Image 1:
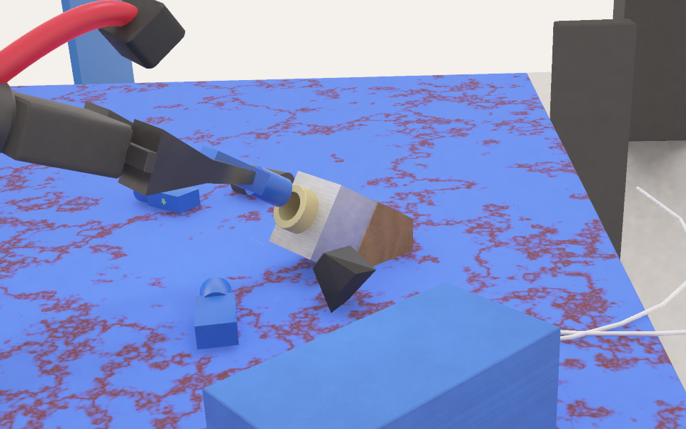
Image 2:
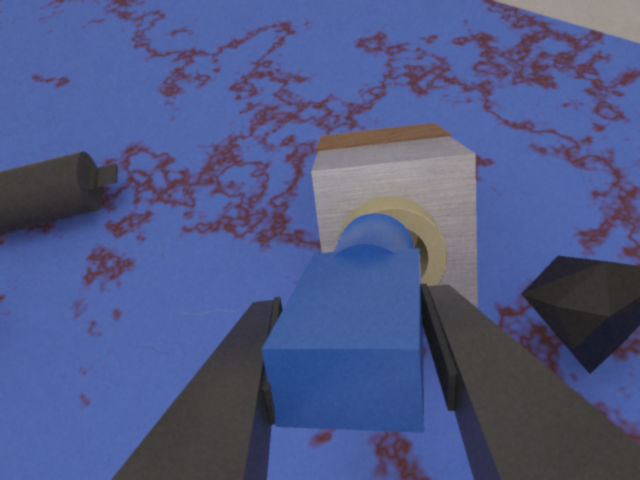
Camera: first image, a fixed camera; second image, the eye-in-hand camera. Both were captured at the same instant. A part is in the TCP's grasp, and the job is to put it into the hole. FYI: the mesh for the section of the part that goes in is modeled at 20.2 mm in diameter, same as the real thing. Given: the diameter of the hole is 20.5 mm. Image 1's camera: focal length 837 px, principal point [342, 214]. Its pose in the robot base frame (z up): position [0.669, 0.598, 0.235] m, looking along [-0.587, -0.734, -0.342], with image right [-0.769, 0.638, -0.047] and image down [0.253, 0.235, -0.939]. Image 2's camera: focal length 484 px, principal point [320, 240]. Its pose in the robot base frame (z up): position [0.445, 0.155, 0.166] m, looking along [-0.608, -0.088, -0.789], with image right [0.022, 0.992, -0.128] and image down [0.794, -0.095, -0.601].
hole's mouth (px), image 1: [289, 206]
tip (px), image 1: [283, 193]
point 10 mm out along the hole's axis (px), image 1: [278, 201]
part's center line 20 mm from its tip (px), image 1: [259, 182]
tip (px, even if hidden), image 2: [376, 247]
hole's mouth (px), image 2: [392, 260]
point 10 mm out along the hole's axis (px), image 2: [395, 274]
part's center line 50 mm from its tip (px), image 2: [352, 348]
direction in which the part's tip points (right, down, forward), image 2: [0.19, -0.34, 0.92]
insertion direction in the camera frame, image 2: [0.05, -0.33, 0.94]
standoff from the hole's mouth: 5 mm
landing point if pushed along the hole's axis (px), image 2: [374, 241]
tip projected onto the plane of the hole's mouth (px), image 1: [289, 195]
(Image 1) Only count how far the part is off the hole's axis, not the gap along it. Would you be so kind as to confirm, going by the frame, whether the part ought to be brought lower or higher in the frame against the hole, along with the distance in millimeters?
Lower, 6 mm
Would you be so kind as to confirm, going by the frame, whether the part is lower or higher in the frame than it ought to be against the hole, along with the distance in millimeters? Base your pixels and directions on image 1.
Higher, 6 mm
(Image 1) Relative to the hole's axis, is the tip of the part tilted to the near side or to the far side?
near side
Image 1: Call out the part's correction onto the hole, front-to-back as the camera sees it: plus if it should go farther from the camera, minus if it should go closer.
-5 mm
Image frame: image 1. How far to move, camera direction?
5 mm toward the camera.
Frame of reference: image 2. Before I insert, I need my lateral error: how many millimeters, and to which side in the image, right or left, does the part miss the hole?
4 mm, left
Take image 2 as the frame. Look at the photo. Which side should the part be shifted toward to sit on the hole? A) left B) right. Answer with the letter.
B
